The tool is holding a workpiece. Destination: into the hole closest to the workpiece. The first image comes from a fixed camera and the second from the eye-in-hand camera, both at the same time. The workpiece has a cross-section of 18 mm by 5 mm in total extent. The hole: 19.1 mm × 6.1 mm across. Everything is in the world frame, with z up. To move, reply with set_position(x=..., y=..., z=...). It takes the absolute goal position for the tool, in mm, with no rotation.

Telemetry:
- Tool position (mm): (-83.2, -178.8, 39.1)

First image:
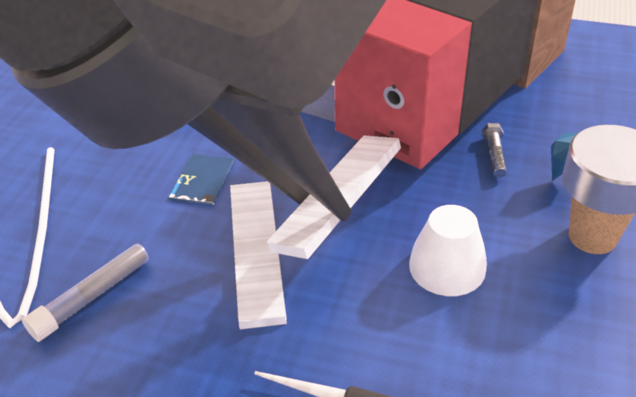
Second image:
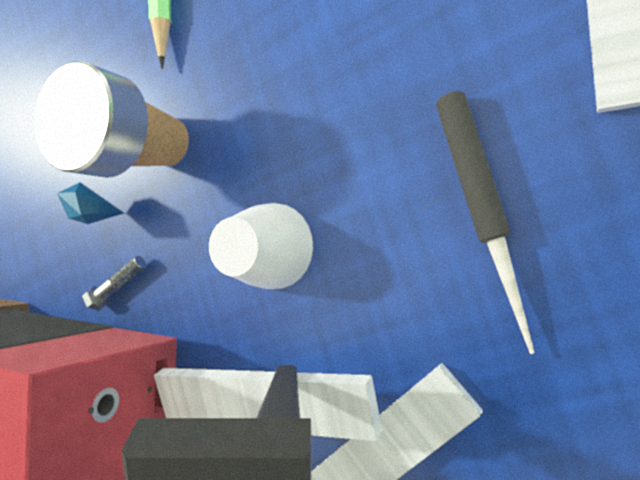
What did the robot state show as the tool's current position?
(-83.2, -178.8, 39.1)
